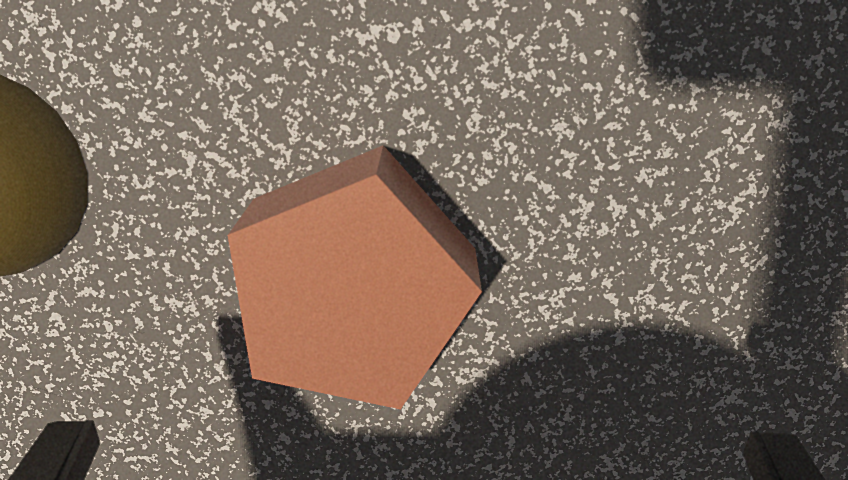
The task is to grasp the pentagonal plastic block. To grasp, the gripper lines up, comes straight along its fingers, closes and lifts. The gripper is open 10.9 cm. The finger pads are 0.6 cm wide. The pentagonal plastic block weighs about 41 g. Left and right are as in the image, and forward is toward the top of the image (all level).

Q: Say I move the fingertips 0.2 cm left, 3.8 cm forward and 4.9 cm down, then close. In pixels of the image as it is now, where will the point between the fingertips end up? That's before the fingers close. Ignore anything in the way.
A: [413, 148]

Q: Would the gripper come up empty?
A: Yes

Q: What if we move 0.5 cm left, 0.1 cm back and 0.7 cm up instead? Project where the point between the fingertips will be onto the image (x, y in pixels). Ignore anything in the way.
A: [391, 466]

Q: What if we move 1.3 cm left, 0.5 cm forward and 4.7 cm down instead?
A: [366, 299]
